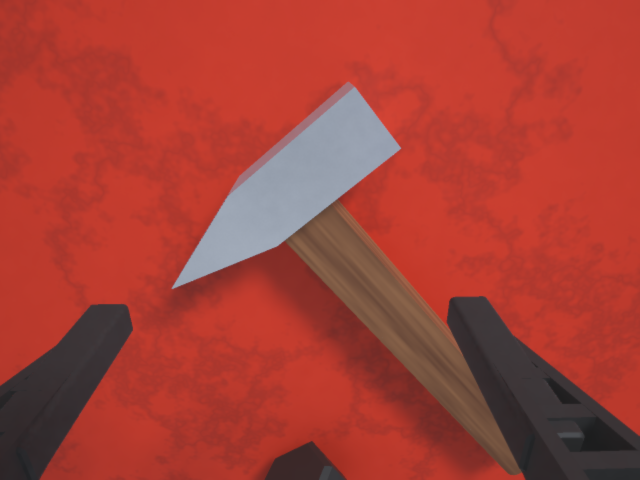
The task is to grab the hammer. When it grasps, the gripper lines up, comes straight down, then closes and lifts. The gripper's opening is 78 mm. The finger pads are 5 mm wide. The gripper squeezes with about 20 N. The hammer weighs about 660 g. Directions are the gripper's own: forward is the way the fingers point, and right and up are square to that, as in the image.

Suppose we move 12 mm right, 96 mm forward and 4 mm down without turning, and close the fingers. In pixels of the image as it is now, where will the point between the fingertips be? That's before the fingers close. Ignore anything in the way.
(325, 201)

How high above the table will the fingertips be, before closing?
7 mm

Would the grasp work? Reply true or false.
false
